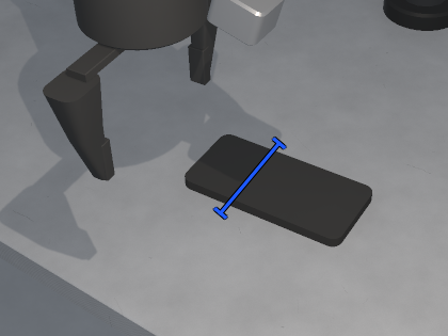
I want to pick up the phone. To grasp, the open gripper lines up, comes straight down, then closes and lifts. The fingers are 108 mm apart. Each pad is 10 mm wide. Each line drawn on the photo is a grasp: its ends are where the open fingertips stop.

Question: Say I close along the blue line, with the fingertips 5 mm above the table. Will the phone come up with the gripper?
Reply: Yes
